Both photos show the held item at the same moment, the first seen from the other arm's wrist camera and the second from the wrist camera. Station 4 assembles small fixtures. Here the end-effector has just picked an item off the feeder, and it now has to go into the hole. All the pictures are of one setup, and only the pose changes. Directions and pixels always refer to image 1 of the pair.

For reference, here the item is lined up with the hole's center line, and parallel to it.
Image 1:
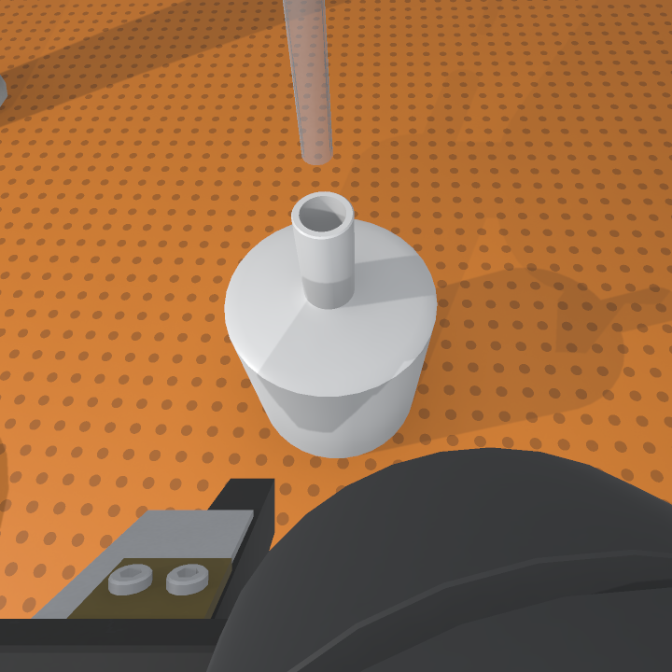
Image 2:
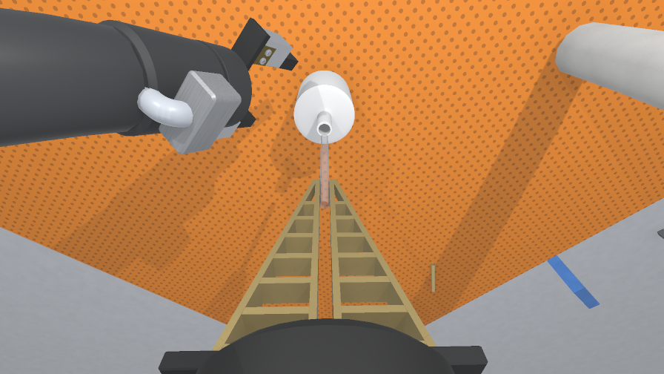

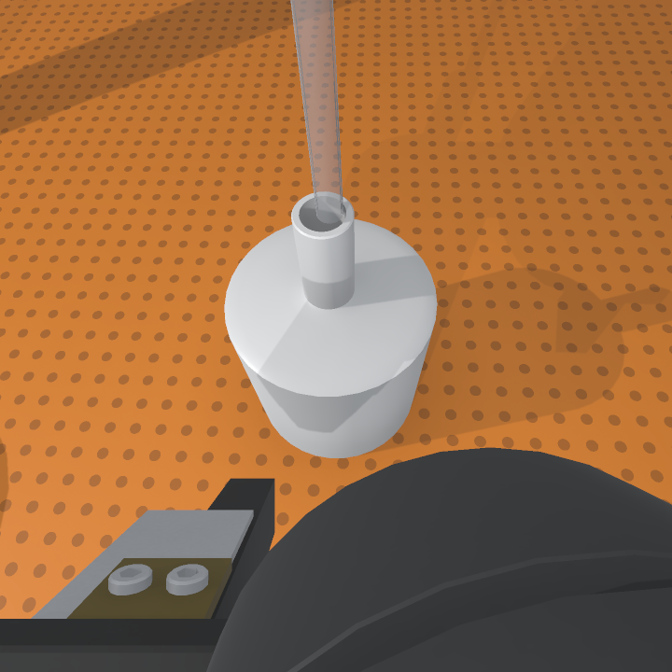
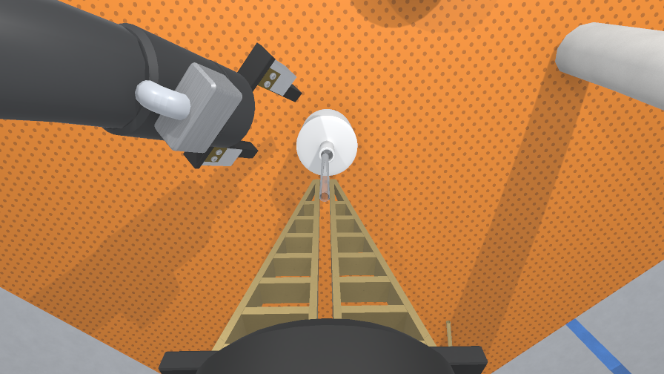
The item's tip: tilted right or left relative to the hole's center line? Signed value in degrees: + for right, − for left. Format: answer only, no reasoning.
0.6
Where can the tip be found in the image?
x=329, y=213
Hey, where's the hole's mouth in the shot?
x=322, y=213
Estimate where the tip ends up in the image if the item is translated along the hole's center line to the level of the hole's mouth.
x=330, y=215
